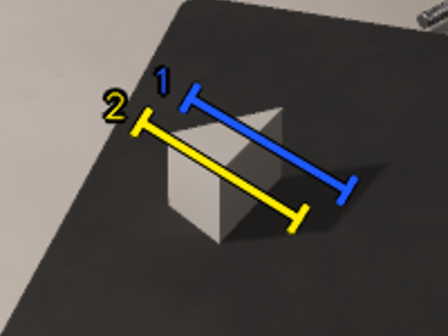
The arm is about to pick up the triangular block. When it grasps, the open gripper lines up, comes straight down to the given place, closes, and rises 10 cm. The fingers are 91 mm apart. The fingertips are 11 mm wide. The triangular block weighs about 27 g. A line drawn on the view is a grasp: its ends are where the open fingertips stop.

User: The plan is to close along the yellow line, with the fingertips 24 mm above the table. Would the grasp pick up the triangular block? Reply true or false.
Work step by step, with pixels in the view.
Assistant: Open fingertips: (141, 122) and (298, 218)
Way in: clear.
The fingers overlap it by 14 mm from their tips.
Width at the pads: 27 mm
Once gripped, the pads press on it about 20° from head-on.
Weight: about 27 g
Center of mass: (223, 173), 4 mm horizontally from the middle of where it's gripped
The pads can hold that.
Answer: true
